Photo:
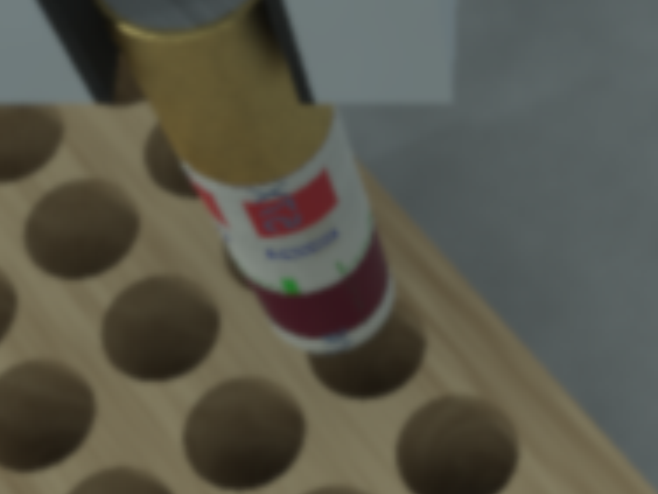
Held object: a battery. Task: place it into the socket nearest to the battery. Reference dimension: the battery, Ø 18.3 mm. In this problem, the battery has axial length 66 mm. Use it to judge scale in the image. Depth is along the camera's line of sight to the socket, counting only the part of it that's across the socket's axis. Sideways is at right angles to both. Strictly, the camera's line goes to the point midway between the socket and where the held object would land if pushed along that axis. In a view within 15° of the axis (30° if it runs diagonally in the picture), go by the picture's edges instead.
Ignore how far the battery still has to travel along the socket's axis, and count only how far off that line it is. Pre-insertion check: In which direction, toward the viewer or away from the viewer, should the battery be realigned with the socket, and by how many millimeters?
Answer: Away from the viewer, 2.6 mm

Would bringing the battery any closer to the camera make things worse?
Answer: Yes

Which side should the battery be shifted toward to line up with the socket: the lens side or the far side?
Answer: the far side

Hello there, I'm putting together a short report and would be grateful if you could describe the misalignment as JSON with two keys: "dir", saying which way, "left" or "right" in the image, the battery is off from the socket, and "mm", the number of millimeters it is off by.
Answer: {"dir": "left", "mm": 2.4}

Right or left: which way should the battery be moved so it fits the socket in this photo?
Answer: right

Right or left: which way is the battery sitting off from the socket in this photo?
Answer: left
